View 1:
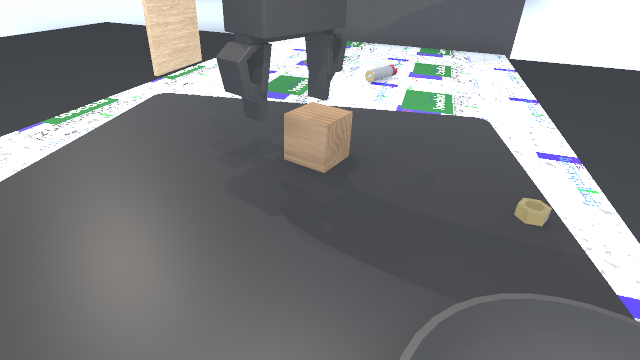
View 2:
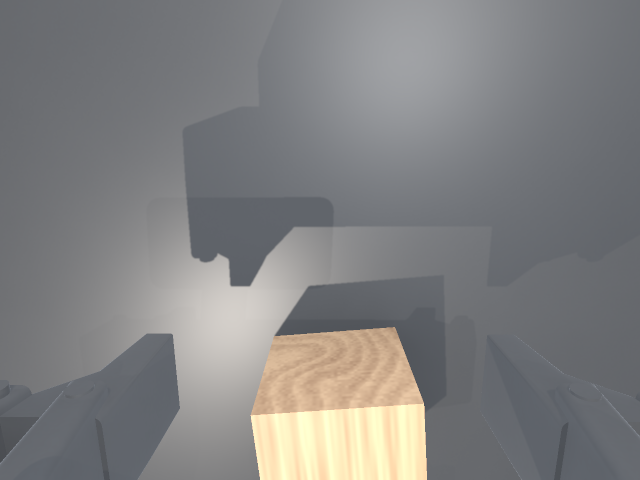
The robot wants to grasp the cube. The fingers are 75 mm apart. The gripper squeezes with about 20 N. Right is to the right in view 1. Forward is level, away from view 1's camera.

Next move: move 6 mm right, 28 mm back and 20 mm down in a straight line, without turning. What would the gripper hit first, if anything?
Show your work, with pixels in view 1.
Path of the gripper's tip: (289, 107) to (294, 140)
Height above the table: 41 mm to 21 mm
After 25 mm, a finger hits the cube at (328, 105).
Answer: The cube
